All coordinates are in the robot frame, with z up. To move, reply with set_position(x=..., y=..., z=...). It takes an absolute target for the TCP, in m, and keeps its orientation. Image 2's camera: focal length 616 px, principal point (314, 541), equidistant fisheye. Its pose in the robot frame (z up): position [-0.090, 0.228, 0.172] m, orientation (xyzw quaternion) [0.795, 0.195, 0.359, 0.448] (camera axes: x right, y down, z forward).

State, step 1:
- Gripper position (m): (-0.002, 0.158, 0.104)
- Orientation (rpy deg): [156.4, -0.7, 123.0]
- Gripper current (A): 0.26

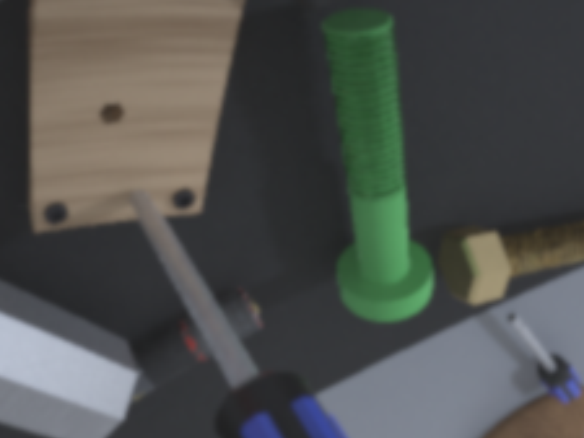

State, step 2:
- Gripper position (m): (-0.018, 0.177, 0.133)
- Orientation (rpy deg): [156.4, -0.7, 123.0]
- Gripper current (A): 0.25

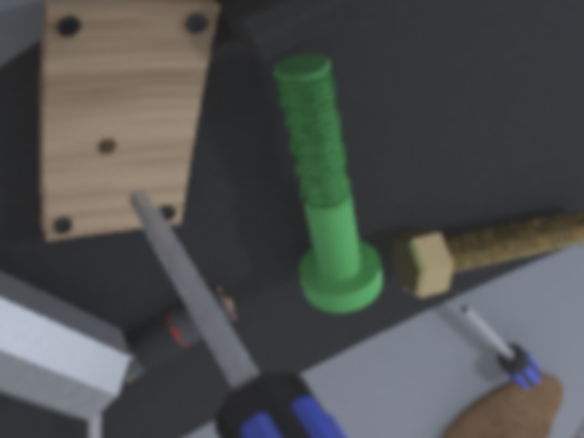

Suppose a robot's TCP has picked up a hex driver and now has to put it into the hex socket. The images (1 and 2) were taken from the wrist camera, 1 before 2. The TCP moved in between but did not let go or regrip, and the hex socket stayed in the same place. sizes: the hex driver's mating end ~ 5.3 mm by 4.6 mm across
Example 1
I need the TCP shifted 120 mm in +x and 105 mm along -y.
set_position(x=0.102, y=0.072, z=0.133)
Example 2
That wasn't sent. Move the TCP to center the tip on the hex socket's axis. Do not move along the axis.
set_position(x=-0.020, y=0.176, z=0.133)
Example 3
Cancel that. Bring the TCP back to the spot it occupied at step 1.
set_position(x=-0.002, y=0.158, z=0.104)
